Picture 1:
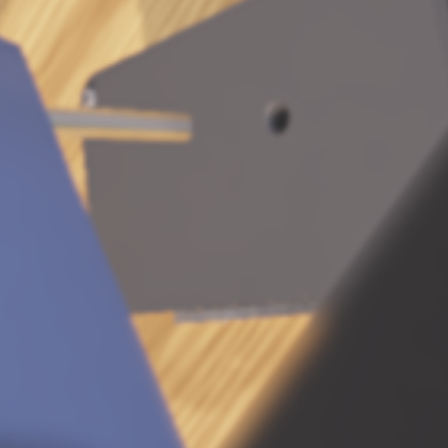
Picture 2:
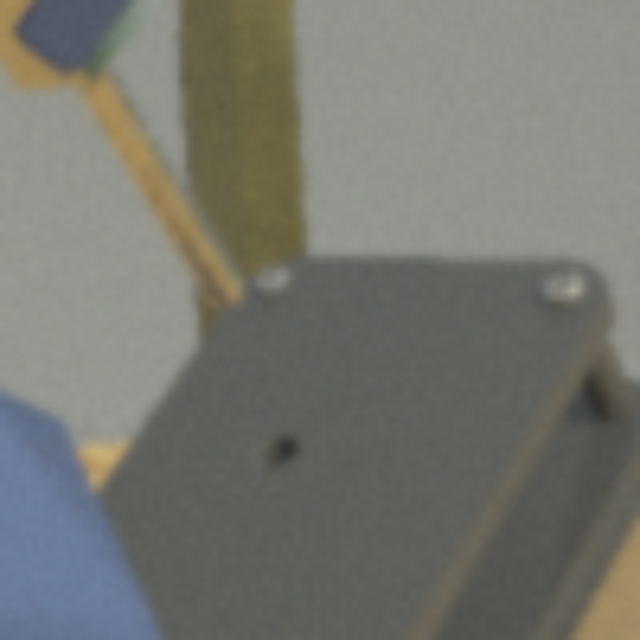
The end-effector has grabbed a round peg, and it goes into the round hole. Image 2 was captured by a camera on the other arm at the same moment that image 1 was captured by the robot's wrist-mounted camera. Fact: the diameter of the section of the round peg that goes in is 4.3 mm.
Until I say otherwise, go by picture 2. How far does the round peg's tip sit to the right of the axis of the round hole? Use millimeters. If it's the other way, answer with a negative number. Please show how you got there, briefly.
Tip at [230, 298], round hole at [276, 451]
Gap along the axis ≈ 22.4 mm
Pushed straight in, it lands at [310, 435]
Its miss has a component of 37.9 px to the right
Scale that way ≈ 8.54 px/mm
Offset = 37.9 / 8.54 = 4.4 mm
So: 4.4
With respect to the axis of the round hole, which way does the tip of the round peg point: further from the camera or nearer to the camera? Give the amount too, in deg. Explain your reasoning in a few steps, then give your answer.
If it were straight, the round peg would be seen about 57° from end-on
It's seen about 57° from end-on
Its back end leans 57 - 57 = 0°
So: 0°
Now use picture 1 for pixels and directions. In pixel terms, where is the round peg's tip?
[186, 128]
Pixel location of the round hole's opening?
[276, 118]
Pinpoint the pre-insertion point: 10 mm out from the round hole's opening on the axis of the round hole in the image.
[231, 115]
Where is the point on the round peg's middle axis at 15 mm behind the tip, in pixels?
[106, 123]
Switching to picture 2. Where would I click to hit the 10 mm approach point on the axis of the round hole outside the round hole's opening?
[240, 393]
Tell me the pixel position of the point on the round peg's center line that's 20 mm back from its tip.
[146, 161]
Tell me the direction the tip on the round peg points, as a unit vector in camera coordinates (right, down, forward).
[0.51, 0.64, 0.58]
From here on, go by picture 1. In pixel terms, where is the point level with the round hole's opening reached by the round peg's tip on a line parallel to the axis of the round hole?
[292, 133]
